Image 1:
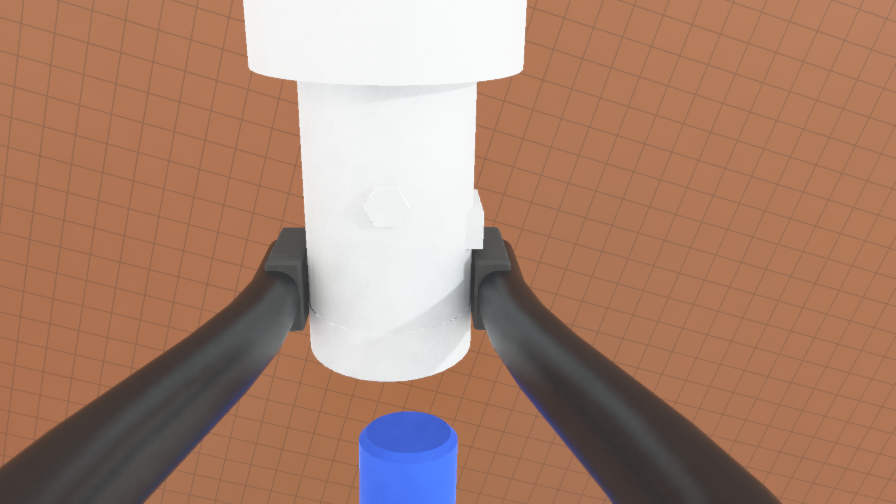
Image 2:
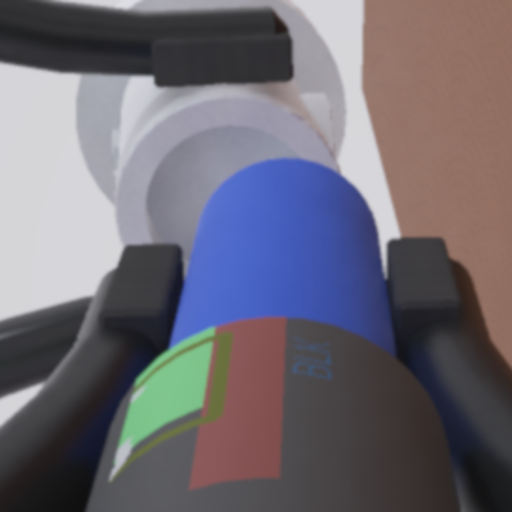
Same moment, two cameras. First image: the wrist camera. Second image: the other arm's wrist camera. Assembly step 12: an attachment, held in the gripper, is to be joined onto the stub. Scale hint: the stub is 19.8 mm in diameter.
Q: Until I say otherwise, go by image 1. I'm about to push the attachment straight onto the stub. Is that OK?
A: Not yet. Swing the attachment's rear end 7° away from the viewer, pivoting on its leading end. Shift the attachment 3 mm to the right and 7 mm away from the viewer. Then slide it straight on.
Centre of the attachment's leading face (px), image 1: (391, 340)
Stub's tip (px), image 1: (408, 431)
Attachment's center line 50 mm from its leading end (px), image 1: (387, 59)
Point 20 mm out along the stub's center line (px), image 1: (409, 337)
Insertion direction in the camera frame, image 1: [-0.03, 0.97, 0.25]
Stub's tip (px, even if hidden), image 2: (288, 242)
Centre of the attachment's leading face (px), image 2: (232, 209)
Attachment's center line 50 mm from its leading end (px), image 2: (212, 116)
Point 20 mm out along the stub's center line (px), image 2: (290, 187)
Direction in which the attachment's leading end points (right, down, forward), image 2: [0.14, 0.35, -0.93]
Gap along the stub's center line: 22 mm
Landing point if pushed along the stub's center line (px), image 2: (221, 273)
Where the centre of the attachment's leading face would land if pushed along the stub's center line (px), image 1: (390, 450)
